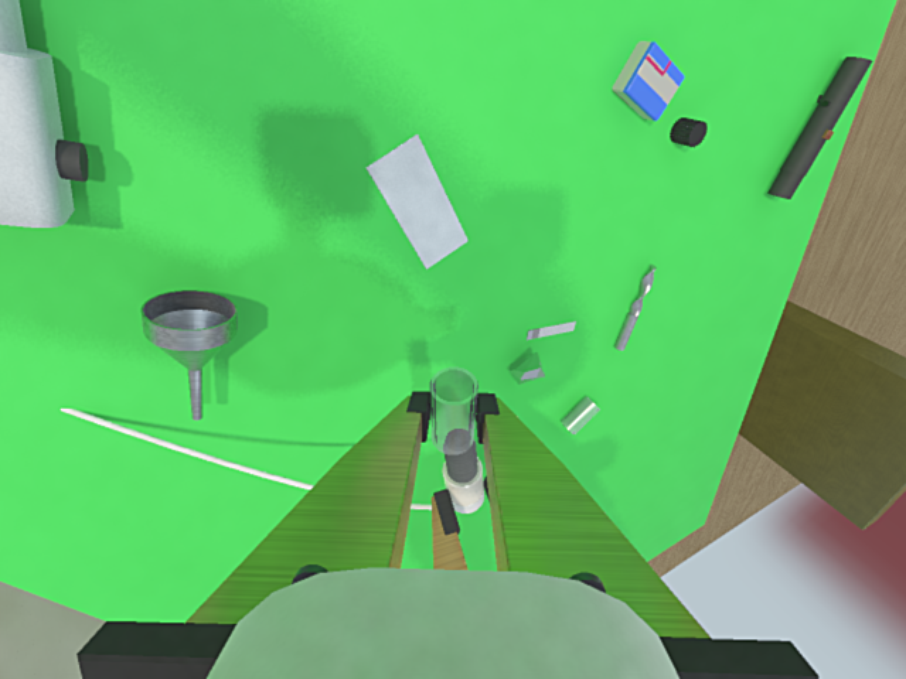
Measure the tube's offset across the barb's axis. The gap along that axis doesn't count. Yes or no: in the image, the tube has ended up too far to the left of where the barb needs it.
Yes
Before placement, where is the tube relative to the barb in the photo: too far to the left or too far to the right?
It's too far to the left.
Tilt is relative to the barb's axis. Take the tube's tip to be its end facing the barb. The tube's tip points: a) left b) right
a
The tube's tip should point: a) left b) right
b
